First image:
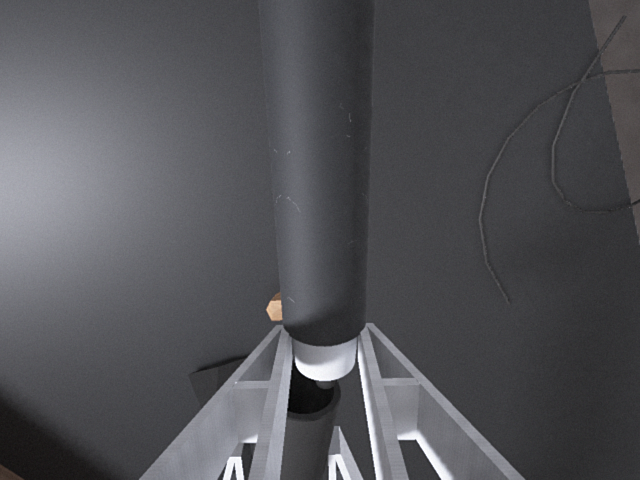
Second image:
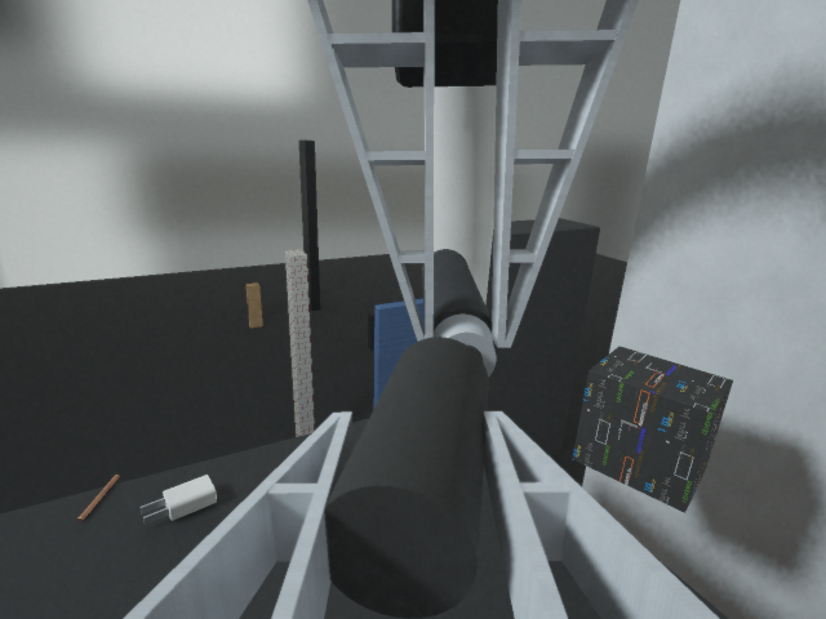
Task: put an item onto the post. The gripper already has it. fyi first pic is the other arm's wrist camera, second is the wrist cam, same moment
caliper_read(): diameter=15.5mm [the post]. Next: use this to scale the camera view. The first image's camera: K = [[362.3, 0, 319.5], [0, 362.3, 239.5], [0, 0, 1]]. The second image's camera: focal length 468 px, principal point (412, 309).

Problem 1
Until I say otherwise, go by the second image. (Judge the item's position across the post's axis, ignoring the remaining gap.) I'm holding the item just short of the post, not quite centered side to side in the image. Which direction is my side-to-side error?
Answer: Leftward.
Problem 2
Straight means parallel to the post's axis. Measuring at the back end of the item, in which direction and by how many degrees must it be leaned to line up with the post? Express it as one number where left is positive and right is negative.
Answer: -10°
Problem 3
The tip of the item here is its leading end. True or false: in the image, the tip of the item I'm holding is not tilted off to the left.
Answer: True
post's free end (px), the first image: (325, 381)
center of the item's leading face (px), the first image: (301, 386)
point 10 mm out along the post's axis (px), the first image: (326, 412)
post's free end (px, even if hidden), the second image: (468, 373)
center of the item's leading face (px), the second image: (441, 379)
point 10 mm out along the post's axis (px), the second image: (474, 396)
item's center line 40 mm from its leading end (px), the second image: (404, 514)
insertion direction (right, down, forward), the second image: [0.01, -0.31, 0.95]
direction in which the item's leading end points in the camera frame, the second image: [0.18, -0.31, 0.93]
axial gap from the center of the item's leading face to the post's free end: 1.8 mm
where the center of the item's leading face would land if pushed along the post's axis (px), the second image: (440, 376)
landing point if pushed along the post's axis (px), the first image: (300, 380)
